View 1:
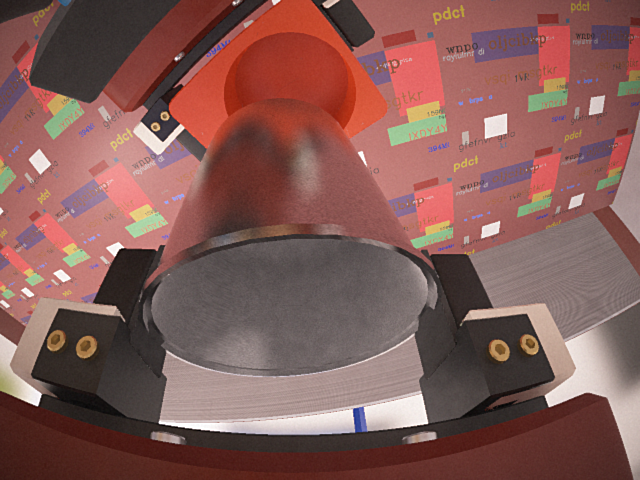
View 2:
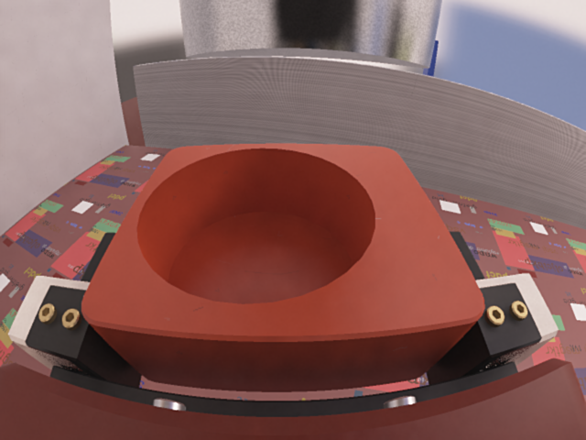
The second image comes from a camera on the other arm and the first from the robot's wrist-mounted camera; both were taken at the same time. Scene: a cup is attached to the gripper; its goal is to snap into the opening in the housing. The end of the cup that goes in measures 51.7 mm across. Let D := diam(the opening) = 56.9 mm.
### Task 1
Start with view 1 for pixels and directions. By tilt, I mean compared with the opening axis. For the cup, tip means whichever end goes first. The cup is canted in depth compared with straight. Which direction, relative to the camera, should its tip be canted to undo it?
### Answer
Away from the camera

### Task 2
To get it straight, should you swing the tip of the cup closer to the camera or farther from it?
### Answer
farther

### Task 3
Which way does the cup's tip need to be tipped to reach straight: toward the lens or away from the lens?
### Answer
Away from the lens, by 6°.

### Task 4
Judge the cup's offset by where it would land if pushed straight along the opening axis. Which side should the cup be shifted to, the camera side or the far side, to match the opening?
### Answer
The camera side, 16 mm.

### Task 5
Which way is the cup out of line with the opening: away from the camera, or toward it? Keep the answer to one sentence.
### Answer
It is out of line away from the camera.

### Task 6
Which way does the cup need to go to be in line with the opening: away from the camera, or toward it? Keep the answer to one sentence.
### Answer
It needs to go toward the camera.

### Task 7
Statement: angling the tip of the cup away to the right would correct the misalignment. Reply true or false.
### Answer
true

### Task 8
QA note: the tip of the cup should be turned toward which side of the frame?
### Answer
Right
